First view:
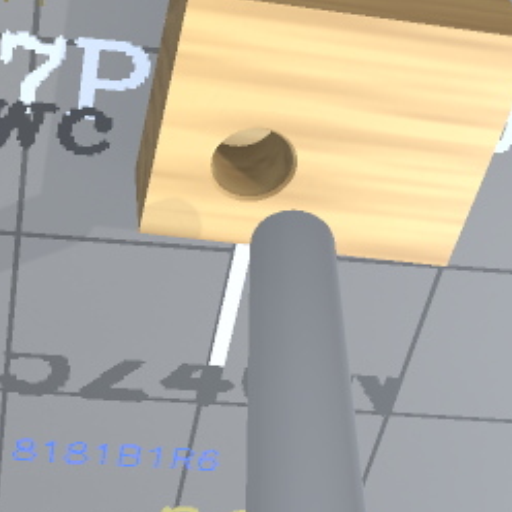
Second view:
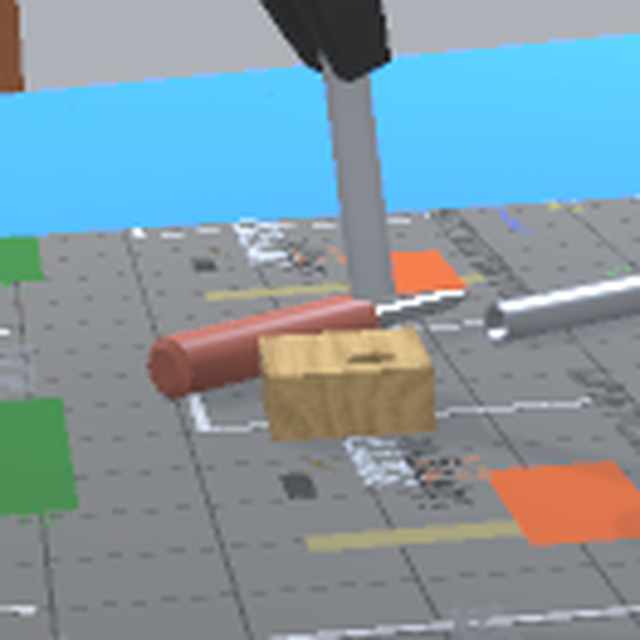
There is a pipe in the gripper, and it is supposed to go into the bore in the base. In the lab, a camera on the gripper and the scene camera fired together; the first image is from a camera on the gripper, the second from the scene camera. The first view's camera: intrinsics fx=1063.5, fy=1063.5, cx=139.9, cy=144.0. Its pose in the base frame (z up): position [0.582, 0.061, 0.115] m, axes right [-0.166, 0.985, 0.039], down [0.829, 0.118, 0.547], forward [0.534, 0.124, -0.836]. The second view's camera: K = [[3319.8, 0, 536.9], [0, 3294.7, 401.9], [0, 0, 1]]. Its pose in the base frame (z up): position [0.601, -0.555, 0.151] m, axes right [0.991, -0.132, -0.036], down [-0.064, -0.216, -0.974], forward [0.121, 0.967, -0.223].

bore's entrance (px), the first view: (252, 165)
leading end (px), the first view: (292, 246)
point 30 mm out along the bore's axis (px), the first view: (293, 346)
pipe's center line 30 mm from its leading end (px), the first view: (302, 441)
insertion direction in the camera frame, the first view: [-0.04, -0.55, 0.84]
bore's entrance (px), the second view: (369, 358)
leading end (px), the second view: (372, 292)
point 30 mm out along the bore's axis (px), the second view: (362, 210)
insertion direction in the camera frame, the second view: [0.04, 0.97, 0.22]
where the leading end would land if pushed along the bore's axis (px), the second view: (375, 354)
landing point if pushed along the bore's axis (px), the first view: (275, 178)
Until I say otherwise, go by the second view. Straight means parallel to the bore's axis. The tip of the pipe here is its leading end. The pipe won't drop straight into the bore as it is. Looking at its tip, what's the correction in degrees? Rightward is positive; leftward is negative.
-4°
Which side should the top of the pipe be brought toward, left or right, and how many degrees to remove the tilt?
Right, 4°
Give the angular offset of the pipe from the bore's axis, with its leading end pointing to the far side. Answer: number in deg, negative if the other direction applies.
9
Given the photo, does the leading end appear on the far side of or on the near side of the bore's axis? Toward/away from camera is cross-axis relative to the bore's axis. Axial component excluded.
far side
